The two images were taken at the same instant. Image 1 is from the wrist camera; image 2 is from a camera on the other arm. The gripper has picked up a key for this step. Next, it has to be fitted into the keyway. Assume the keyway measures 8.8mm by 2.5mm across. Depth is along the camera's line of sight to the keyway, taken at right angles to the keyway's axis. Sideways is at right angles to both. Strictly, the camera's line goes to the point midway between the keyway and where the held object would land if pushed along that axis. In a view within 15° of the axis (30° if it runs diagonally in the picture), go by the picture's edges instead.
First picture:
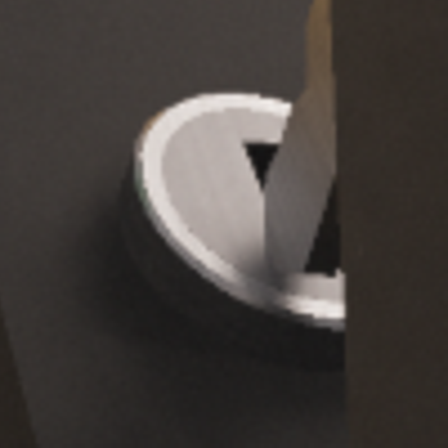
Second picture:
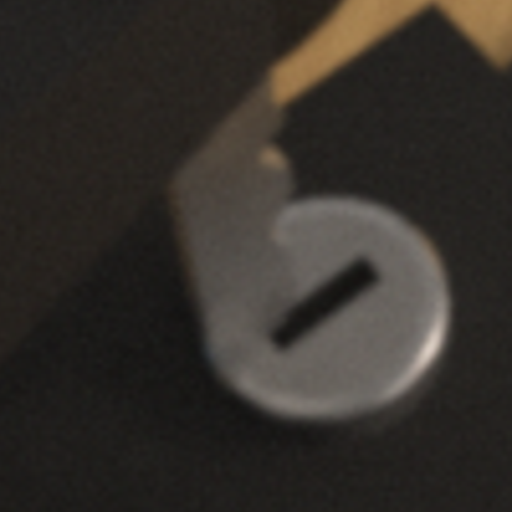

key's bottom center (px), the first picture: x=285, y=255
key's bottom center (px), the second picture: x=260, y=324
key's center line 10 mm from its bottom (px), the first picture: x=325, y=130

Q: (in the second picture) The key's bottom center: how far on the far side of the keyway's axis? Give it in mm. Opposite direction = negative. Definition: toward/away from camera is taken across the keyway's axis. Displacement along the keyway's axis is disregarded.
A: -0.5
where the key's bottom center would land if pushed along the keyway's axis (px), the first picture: x=284, y=258

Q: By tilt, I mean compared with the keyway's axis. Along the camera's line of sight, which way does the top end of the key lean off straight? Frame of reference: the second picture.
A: Away from the camera

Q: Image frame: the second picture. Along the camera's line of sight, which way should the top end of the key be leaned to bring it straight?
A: Toward the camera
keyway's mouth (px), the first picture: x=285, y=200
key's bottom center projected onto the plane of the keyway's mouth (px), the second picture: x=260, y=326
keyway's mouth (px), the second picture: x=322, y=303
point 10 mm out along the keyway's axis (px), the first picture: x=333, y=82
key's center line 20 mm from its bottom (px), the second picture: x=230, y=166
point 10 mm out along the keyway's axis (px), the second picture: x=309, y=234

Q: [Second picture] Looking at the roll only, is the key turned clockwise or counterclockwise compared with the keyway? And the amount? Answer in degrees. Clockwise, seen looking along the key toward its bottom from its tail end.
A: clockwise, 2 degrees
